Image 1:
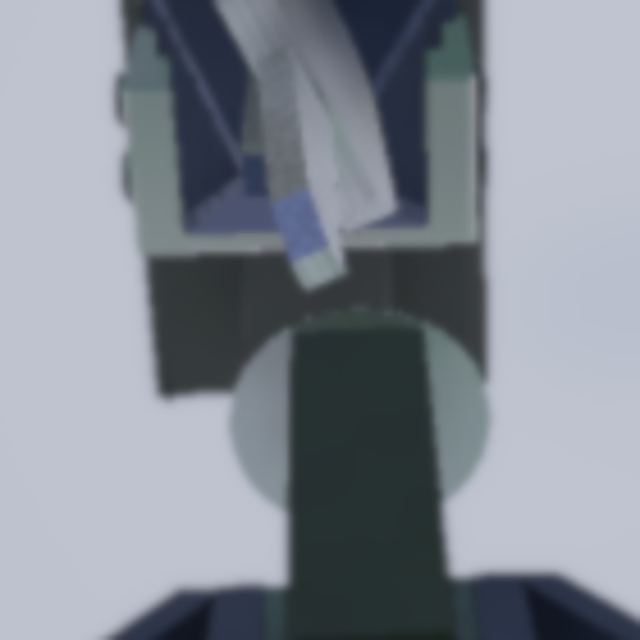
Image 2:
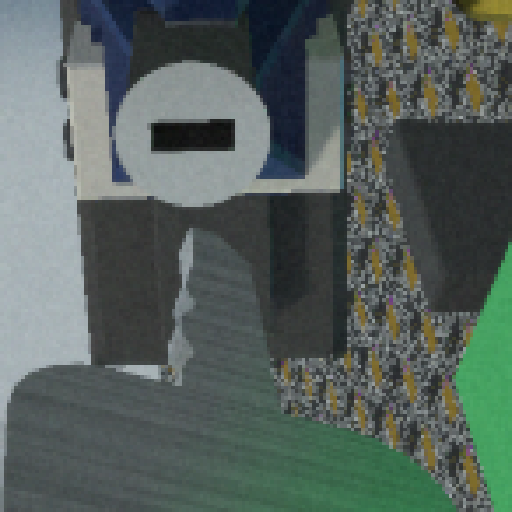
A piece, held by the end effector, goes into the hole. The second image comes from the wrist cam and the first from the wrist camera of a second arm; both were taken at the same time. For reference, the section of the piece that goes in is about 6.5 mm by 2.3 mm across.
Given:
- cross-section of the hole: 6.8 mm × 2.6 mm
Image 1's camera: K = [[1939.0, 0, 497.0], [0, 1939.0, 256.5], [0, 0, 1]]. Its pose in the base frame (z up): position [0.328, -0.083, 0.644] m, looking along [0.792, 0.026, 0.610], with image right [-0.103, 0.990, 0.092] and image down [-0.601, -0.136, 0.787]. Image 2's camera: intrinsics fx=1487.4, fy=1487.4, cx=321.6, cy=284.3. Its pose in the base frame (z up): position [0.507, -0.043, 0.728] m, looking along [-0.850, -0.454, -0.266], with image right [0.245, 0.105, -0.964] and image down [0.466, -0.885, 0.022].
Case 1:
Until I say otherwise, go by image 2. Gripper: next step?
Swing the piece's rear end 4.1 degrees left and 3.3 degrees closer to the camera, pivoting on its tip. Turn it 22.9 degrees counterclockwise, as seen from its rear end. Shift the piece 2 mm closer to the camera. Then slide it straight in.
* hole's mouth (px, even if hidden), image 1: [360, 424]
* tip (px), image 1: [317, 268]
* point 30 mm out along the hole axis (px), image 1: [349, 163]
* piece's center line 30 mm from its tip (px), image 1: [288, 38]
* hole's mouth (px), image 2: [192, 135]
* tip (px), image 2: [197, 244]
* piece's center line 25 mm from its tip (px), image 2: [229, 457]
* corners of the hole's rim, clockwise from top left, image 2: [149, 121], [234, 119], [235, 149], [151, 152]
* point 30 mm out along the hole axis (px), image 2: [192, 315]
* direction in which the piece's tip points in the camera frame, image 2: [-0.14, -0.51, 0.85]
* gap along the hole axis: 16 mm
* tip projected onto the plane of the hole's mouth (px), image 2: [197, 158]
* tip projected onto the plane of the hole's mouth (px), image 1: [319, 421]
